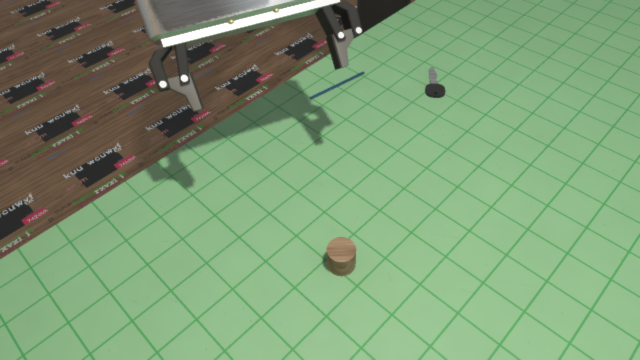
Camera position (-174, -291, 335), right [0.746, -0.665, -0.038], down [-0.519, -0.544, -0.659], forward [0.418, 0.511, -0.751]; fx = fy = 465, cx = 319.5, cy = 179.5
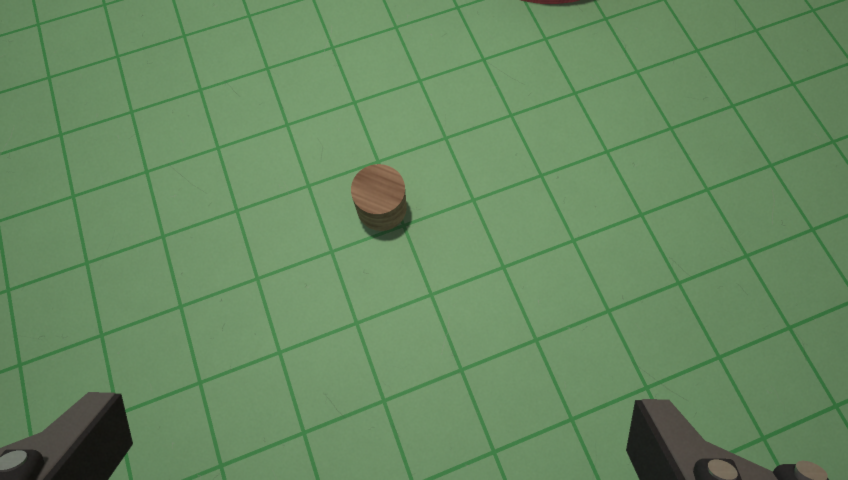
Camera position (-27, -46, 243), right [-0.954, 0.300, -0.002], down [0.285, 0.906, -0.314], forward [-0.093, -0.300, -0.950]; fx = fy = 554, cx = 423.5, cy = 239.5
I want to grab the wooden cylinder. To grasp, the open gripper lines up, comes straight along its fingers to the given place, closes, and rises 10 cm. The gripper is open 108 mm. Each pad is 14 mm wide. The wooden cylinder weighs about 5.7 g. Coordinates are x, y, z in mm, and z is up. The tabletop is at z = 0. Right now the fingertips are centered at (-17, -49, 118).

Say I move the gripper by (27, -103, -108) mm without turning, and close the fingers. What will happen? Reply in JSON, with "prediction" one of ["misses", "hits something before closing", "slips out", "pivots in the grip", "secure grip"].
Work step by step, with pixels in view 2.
Open fingertips: (156, 210) and (396, 213)
Their height above the table: 10 mm
Way in: a finger hits the wooden cylinder at (395, 207).
Answer: {"prediction": "hits something before closing"}

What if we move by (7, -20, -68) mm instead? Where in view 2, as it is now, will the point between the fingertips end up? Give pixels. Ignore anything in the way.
(357, 370)

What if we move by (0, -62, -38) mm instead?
(333, 224)
